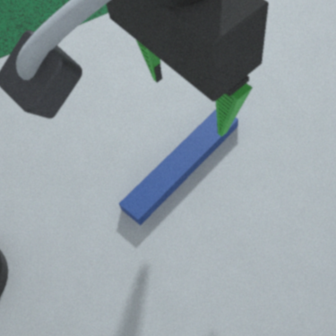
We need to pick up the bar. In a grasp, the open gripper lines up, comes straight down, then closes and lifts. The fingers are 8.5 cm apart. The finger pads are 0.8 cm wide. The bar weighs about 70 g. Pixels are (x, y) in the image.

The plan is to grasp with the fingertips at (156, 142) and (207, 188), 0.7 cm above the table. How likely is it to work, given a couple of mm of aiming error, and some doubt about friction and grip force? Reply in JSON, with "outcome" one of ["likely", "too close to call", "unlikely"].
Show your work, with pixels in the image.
Way in: clear.
The fingers overlap it by 0.9 cm from their tips.
Width at the pads: 2.9 cm
Once gripped, the pads press on it about 5° from head-on.
Weight: about 70 g
Center of mass: (181, 163), 0.1 cm horizontally from the middle of where it's gripped
The pads can hold that.
Answer: {"outcome": "likely"}
